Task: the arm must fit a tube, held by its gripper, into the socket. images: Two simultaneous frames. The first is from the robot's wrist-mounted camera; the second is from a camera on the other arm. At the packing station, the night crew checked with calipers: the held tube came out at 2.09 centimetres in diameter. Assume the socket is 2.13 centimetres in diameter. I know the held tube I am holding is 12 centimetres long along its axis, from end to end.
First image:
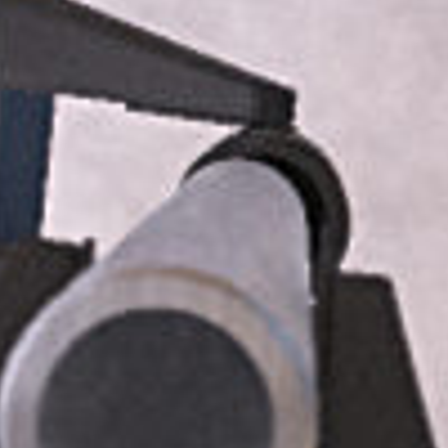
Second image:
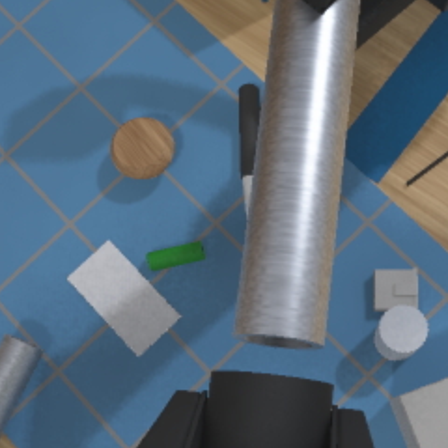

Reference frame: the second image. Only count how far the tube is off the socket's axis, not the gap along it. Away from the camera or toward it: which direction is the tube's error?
Toward the camera.
